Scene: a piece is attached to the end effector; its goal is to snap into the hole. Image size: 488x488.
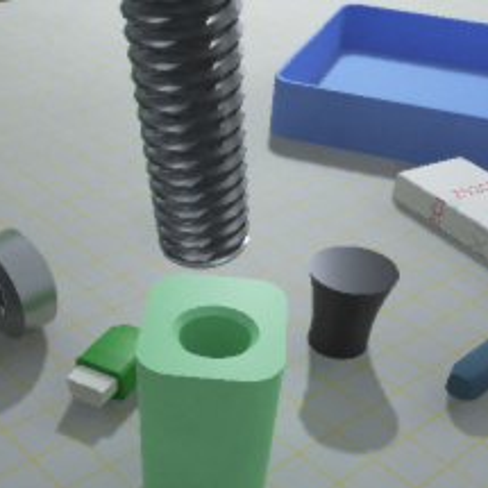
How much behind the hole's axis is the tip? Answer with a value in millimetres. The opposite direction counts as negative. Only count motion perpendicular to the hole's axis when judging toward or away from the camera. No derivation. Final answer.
-19
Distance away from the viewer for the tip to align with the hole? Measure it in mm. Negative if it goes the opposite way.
+19
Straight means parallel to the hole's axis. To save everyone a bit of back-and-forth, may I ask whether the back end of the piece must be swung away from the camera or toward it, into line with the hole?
Away
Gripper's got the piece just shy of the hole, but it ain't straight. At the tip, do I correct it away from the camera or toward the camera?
Toward
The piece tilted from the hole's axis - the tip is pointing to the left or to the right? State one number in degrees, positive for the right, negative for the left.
+7.0
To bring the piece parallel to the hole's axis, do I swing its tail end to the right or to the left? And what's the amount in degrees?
right, 7.0°
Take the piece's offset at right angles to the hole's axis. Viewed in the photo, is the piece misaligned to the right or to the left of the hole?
Left
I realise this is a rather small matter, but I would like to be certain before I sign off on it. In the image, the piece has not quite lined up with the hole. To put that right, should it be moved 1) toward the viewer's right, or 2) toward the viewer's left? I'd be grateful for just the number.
1
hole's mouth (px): (215, 330)
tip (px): (204, 241)
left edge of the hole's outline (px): (178, 329)
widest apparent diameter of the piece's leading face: 84 px
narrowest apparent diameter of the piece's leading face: 53 px
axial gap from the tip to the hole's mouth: 35 mm
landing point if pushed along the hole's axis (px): (199, 373)
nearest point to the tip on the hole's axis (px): (223, 200)
